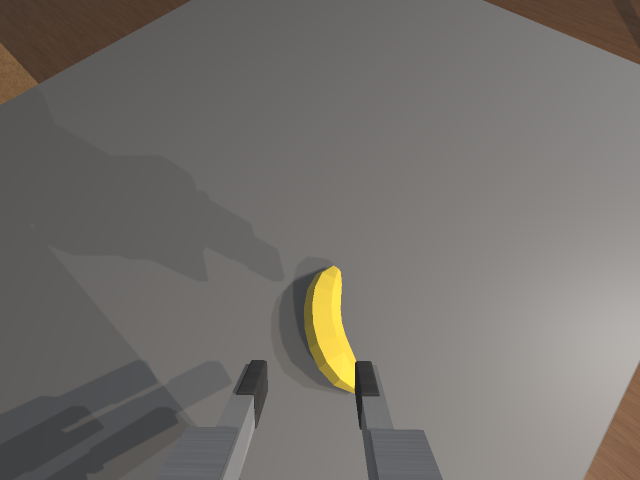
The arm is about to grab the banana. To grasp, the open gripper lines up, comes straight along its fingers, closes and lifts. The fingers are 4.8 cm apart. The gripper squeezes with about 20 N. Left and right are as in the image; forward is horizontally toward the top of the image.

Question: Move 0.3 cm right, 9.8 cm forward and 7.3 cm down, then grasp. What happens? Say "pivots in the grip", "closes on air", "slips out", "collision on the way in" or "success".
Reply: slips out

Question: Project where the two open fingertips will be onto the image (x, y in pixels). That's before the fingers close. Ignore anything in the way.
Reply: [293, 262] and [347, 262]

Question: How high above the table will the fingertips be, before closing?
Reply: 1.8 cm
